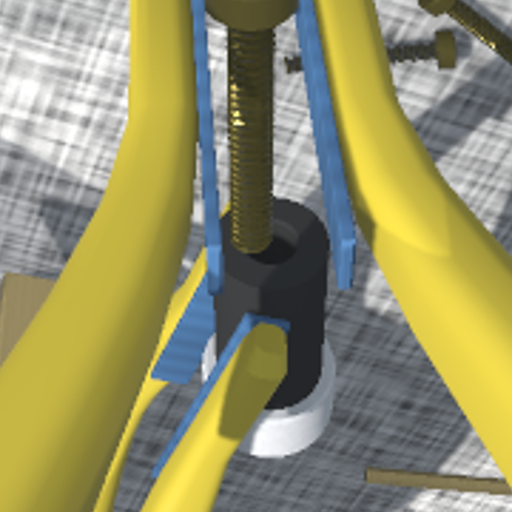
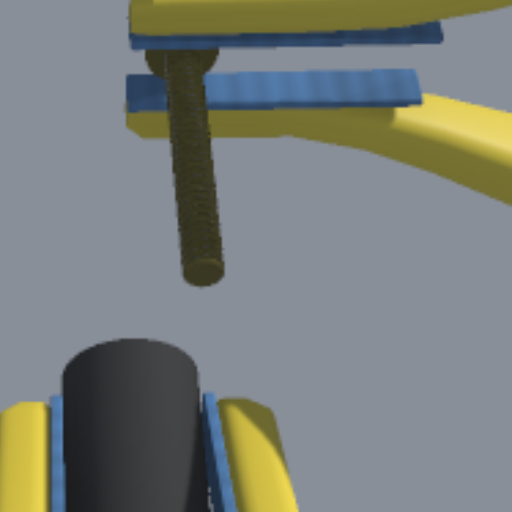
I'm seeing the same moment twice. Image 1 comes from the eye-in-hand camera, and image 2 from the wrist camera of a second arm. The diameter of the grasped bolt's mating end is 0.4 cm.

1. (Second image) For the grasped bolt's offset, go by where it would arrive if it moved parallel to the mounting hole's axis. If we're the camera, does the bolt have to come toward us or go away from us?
away from us

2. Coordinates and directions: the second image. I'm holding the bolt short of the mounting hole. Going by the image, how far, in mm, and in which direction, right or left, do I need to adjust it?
7.3 mm, left
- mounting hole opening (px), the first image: (270, 241)
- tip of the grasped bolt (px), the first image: (250, 238)
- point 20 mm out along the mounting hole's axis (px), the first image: (272, 100)
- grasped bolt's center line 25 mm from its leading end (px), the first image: (250, 35)
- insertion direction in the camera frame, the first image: [0.04, 0.78, 0.62]
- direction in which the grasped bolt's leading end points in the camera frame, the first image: [0.04, 0.78, 0.62]
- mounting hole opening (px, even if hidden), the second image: (129, 377)
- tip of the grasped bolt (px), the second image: (203, 275)
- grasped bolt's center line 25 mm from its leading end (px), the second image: (184, 80)
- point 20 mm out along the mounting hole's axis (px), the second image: (120, 204)
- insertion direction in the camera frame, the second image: [0.02, 0.85, -0.53]
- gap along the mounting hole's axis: 9.2 mm
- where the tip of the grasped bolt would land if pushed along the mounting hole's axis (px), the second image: (212, 359)
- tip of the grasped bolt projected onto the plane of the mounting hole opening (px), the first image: (250, 299)

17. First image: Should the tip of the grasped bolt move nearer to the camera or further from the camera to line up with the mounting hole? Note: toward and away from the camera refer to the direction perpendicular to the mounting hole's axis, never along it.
further
